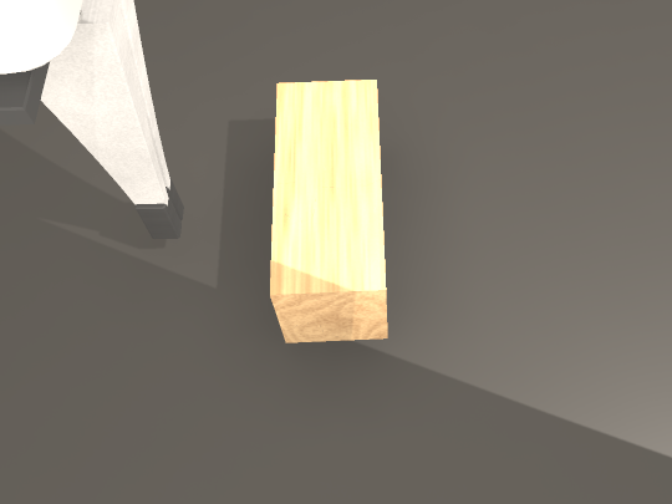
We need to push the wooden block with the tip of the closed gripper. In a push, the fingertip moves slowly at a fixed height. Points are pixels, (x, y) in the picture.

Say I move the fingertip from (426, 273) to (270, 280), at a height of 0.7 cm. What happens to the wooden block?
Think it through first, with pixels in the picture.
In the picture, it goes mostly left.
The center of mass is at (332, 209). Projected to the push's height, it's at (334, 227).
The push's line passes below the center of mass.
Pushing left, below the center of mass, turns it clockwise.
Answer: It slides, and turns clockwise by about 50° (seen from above).
